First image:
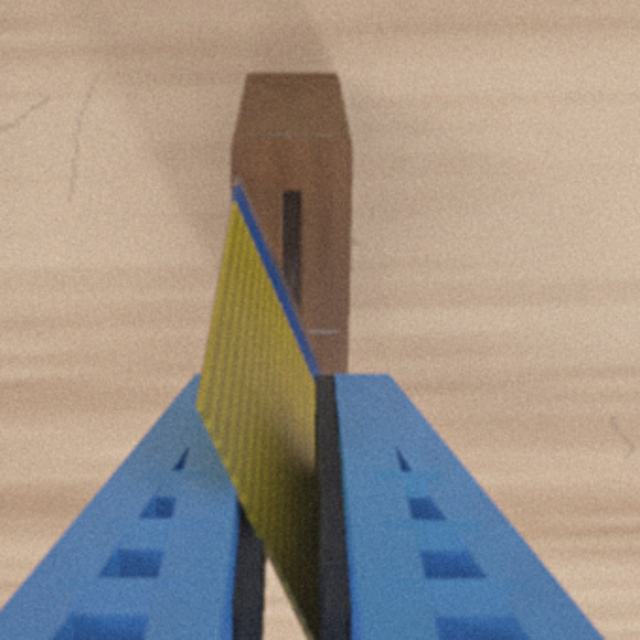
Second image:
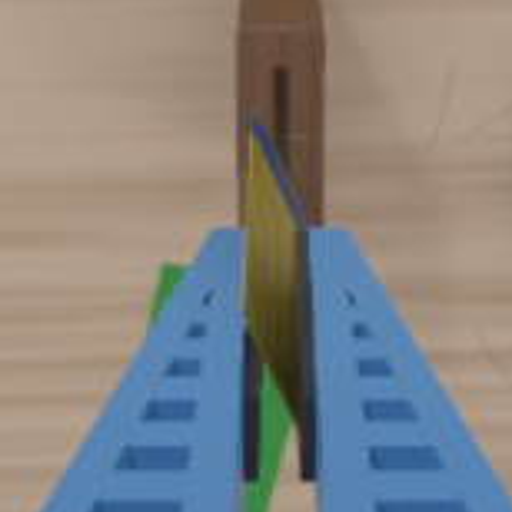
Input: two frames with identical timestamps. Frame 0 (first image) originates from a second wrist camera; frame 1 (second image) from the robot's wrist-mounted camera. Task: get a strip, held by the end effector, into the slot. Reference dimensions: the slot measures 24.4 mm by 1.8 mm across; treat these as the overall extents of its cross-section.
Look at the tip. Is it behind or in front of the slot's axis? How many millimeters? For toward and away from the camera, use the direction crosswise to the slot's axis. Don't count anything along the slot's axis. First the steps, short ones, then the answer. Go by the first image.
The first image: tip at [283, 281], slot at [291, 308]
The second image: tip at [286, 178], slot at [280, 152]
Let g be the gap along the axis, d the offset away from the first image's camera, and s the offset to the right in the first image
s ≈ -0.9 mm
In the first image it looks -2.7 mm out along the axis: 0.32 g + 0.95 d + 0.01 s = -2.7
In the second image it looks 3.6 mm out along the axis: 0.37 g - 0.93 d - 0.01 s = 3.6
Solving: g = 1.4 mm, d = -3.3 mm
Answer: in front, 3.3 mm
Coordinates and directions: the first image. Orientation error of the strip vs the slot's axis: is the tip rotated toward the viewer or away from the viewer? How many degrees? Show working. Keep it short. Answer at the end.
If it were straight, the strip would be seen about 18° from end-on
It's seen about 18° from end-on
Its back end leans 18 - 18 = 0°
Answer: 0°
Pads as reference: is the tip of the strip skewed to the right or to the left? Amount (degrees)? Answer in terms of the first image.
0°
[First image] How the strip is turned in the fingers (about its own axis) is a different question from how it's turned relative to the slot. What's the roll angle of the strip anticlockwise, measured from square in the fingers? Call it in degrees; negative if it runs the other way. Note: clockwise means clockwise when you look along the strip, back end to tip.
+22
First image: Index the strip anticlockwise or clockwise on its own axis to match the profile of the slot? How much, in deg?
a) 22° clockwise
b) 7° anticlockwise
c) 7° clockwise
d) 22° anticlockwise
a
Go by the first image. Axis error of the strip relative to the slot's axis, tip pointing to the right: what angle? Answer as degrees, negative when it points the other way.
0
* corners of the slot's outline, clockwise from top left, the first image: [282, 191], [300, 191], [299, 417], [282, 417]
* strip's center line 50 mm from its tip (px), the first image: [277, 514]
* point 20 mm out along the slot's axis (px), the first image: [290, 381]
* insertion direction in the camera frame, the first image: [0.00, -0.40, 0.92]
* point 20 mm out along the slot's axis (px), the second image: [280, 213]
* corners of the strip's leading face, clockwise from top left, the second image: [252, 108], [256, 106], [319, 247], [314, 248]
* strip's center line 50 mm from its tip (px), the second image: [288, 373]
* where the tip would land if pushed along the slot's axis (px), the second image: [286, 174]
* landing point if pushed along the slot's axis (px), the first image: [283, 277]
